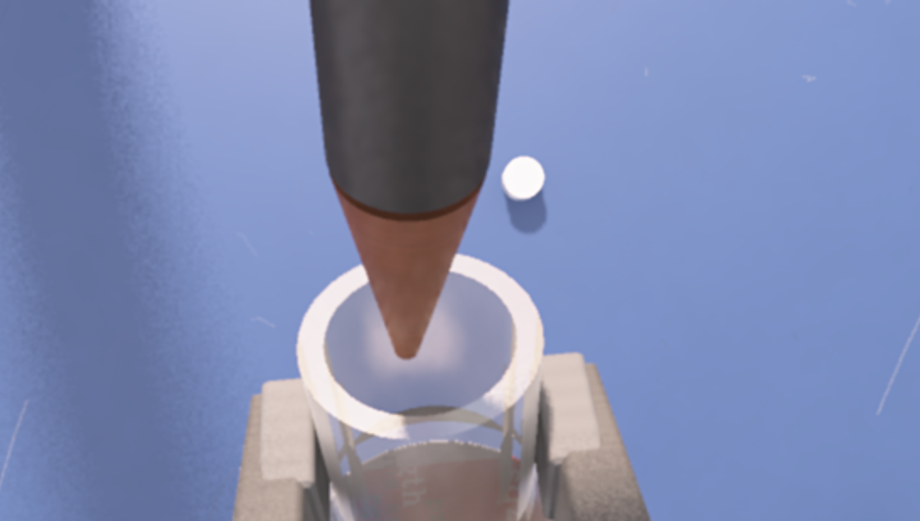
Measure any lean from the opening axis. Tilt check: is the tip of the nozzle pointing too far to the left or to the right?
left

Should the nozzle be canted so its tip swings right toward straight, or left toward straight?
Right

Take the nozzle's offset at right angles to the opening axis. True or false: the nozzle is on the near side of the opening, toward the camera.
True

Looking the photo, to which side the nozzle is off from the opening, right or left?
Left

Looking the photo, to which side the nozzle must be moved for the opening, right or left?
Right

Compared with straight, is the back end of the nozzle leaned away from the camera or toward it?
Toward the camera

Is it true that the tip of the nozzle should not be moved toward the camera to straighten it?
No

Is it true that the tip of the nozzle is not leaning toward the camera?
Yes
